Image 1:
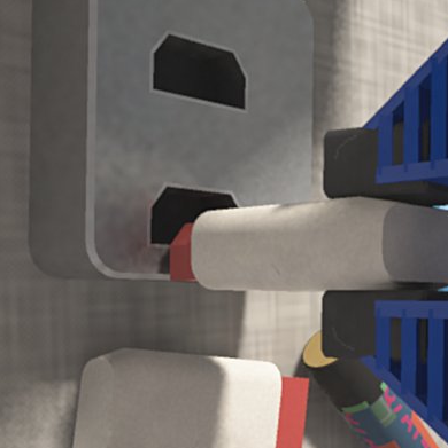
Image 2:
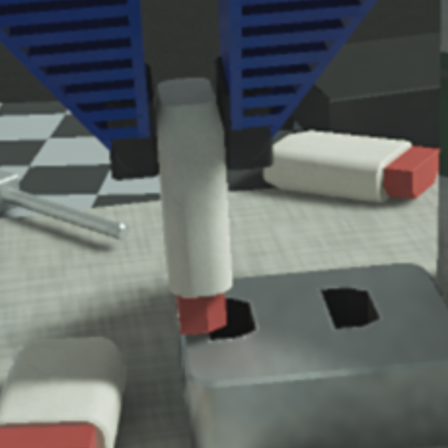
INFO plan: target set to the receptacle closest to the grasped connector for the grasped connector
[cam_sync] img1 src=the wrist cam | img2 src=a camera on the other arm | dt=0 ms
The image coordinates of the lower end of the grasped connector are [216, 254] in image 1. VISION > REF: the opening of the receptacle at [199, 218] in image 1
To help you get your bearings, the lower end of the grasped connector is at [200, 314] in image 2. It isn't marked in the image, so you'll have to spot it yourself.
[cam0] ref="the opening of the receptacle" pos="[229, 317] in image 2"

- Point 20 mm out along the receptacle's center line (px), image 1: [279, 212]
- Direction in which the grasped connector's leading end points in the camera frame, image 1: [-0.74, -0.01, 0.67]
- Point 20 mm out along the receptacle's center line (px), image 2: [224, 228]
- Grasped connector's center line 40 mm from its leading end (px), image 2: [187, 125]
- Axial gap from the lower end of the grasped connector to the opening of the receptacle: 2.4 mm
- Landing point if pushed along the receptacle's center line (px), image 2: [201, 324]
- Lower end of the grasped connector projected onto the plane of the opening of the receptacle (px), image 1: [207, 254]
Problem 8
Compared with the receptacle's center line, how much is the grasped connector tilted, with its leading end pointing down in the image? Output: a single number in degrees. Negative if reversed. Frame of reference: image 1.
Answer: 0
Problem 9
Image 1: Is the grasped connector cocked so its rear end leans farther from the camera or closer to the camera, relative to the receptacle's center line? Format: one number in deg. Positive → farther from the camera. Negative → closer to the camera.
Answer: -1
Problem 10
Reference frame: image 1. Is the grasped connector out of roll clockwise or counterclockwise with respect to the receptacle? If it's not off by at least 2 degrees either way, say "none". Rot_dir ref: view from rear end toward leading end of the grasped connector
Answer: none
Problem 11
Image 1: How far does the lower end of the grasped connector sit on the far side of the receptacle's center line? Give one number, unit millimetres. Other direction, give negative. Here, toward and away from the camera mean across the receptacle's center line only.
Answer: 1.3
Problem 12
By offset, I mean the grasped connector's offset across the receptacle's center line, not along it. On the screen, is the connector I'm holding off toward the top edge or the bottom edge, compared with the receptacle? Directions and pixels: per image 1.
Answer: bottom
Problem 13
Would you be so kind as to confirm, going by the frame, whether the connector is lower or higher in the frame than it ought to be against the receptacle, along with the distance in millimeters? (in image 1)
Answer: Lower, 6.2 mm
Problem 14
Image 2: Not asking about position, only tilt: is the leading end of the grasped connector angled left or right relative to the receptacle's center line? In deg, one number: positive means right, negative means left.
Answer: 0
